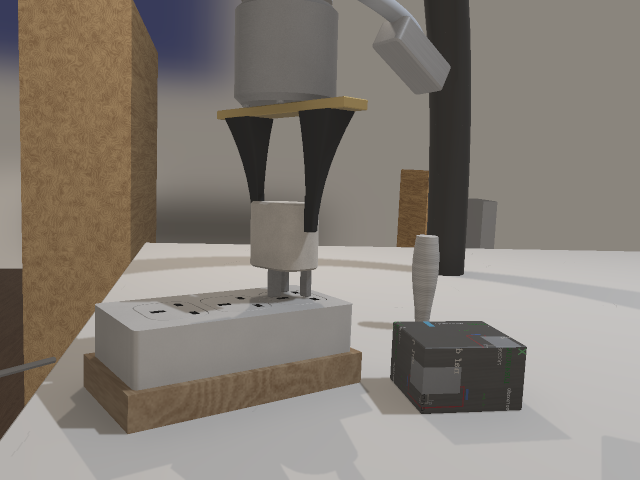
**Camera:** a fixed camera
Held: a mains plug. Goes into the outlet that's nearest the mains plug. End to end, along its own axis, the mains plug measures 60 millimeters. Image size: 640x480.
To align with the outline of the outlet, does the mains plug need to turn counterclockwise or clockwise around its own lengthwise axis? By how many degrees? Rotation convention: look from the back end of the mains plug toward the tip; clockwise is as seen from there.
7° clockwise
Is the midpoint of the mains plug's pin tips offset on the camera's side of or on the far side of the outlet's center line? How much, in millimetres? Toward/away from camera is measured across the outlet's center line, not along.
Hard to tell from this view: probably between 1.0 mm to the camera's side and 12.0 mm to the far side. A closer look or another angle would help.
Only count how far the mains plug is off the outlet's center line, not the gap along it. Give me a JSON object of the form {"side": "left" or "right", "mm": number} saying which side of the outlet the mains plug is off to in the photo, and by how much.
{"side": "left", "mm": 6.1}
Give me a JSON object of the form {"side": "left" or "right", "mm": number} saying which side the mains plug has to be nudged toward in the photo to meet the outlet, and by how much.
{"side": "right", "mm": 6.1}
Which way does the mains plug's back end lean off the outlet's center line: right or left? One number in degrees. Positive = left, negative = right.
+1
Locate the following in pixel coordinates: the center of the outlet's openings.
(292, 297)
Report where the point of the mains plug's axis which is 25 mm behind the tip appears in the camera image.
(283, 257)
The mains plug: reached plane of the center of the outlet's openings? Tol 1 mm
Yes
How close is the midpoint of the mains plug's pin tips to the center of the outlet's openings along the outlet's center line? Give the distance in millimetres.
0.7 mm
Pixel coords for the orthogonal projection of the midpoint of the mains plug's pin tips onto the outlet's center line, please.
(292, 295)
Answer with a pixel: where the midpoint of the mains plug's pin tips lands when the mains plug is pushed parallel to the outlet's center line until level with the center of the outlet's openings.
(283, 296)
